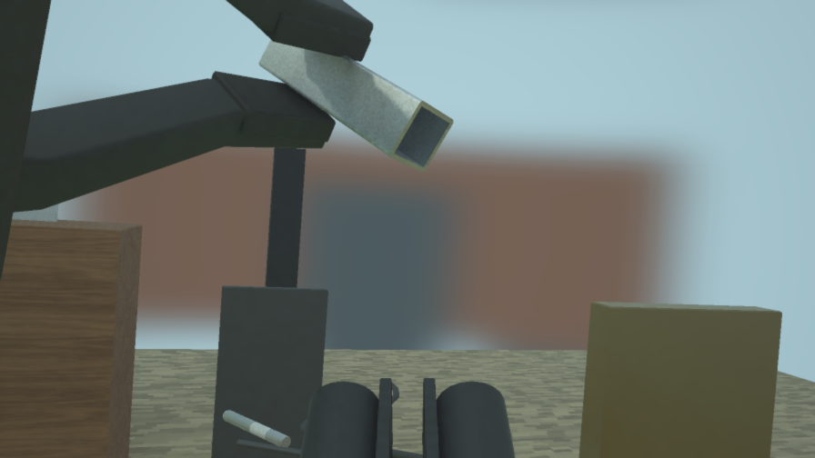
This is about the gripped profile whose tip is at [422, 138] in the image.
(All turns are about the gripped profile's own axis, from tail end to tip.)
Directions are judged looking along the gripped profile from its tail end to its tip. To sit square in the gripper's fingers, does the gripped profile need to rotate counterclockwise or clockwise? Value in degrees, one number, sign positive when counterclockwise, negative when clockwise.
-14

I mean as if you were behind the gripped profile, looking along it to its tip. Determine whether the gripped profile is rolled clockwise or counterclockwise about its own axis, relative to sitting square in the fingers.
Counterclockwise
